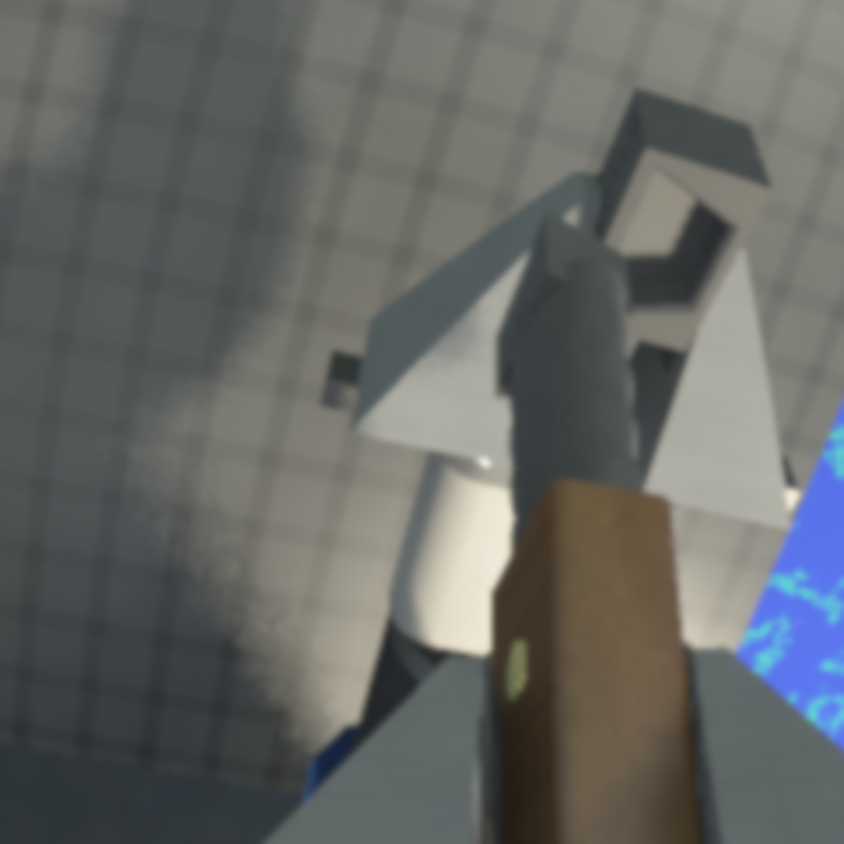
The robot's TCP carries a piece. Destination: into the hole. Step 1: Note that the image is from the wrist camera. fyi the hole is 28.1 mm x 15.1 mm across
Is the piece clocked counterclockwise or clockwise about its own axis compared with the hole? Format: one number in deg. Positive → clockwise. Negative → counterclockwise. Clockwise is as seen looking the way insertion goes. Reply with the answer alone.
-0.7
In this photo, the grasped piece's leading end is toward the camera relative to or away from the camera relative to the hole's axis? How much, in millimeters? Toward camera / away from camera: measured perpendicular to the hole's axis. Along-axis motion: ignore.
toward, 14 mm
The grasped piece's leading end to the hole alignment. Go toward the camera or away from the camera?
away
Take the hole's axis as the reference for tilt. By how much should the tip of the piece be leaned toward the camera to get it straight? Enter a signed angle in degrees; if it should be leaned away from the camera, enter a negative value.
-8.4°
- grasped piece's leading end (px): (563, 281)
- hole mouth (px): (667, 256)
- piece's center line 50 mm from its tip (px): (576, 605)
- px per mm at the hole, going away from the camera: 5.1
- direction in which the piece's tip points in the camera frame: [-0.04, -0.87, 0.49]
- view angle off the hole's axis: 34.2°
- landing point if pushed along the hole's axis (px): (561, 192)
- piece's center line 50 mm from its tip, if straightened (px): (570, 566)
